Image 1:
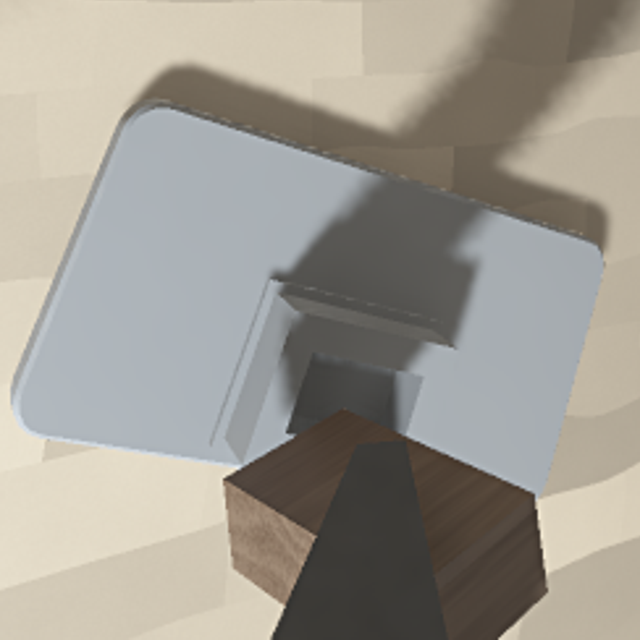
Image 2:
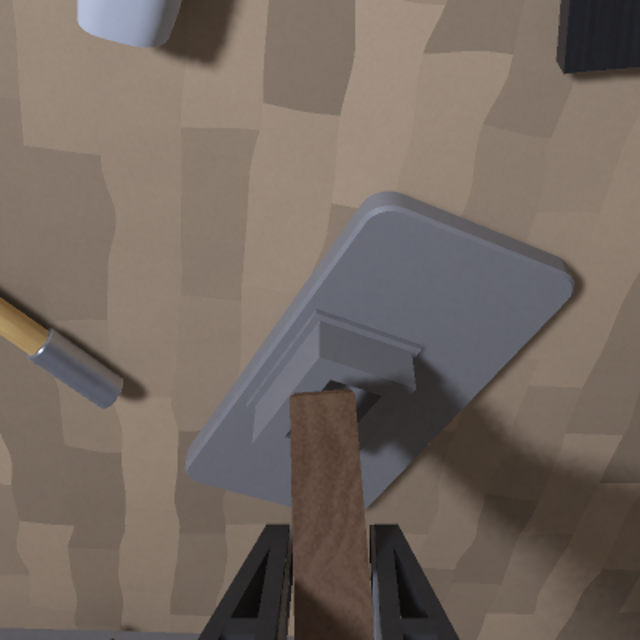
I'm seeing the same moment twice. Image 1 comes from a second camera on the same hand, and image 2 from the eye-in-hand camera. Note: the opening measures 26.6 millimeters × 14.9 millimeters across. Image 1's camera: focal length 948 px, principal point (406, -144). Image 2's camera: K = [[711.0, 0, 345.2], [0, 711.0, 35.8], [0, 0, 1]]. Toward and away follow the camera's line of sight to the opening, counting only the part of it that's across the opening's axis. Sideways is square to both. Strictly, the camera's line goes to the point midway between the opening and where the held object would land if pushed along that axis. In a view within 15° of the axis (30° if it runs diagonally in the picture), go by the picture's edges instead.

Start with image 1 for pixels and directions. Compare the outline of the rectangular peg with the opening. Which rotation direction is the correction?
Clockwise
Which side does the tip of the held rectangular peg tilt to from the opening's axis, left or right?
Left
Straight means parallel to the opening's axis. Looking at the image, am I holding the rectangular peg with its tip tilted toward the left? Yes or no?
Yes
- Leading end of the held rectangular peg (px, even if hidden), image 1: (287, 481)
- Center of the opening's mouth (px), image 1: (357, 403)
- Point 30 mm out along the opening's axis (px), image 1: (434, 481)
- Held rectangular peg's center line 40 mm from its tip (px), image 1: (448, 573)
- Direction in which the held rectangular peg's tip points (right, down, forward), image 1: [-0.68, 0.14, 0.72]
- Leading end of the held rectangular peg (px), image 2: (322, 409)
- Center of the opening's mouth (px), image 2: (332, 416)
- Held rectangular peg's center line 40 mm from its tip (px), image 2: (333, 628)
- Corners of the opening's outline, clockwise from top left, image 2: (330, 379), (381, 395), (333, 451), (284, 436)
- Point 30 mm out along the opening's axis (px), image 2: (333, 543)
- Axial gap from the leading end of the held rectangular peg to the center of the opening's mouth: 10.7 mm
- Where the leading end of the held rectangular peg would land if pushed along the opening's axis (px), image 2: (322, 369)
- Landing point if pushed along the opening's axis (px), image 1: (265, 452)
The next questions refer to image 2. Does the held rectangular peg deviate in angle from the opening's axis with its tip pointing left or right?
Left
